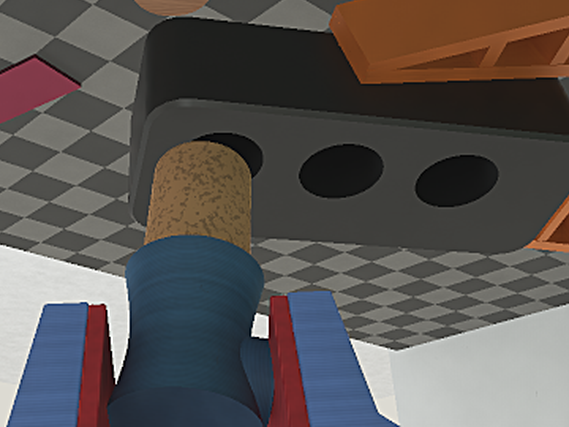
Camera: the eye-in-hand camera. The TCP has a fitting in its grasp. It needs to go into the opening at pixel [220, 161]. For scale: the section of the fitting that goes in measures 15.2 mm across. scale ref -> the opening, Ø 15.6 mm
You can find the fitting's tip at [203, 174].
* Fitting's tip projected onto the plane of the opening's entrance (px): [199, 116]
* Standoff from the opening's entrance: 1.23 cm
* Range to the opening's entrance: 14.3 cm

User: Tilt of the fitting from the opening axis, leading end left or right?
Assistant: Right

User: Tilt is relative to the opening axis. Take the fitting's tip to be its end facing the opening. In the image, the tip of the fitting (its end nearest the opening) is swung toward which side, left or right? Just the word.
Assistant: right
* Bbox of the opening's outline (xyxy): [176, 132, 263, 189]
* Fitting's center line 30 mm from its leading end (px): [189, 347]
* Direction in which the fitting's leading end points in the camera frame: [0.06, -0.61, 0.79]
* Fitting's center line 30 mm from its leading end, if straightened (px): [214, 356]

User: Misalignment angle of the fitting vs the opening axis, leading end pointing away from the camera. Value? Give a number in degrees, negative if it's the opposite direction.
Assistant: 5

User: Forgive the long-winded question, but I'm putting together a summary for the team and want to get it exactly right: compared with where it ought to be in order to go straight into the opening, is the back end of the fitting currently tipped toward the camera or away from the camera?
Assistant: Toward

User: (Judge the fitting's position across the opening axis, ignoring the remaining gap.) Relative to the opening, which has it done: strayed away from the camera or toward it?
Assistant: toward

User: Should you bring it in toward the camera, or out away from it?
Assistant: Out away from it
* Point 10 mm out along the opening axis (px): [223, 207]
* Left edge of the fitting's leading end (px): [157, 174]
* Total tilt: 7°
